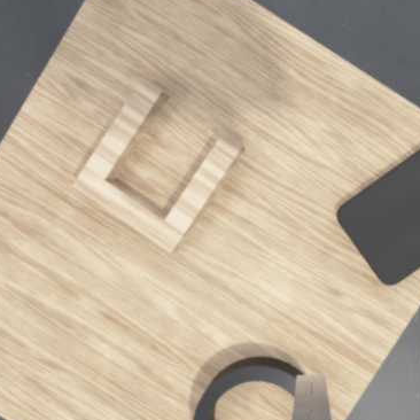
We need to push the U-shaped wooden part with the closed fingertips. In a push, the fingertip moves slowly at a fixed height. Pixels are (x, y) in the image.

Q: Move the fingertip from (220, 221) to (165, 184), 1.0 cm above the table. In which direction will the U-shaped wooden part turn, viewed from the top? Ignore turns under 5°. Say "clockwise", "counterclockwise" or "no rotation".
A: no rotation
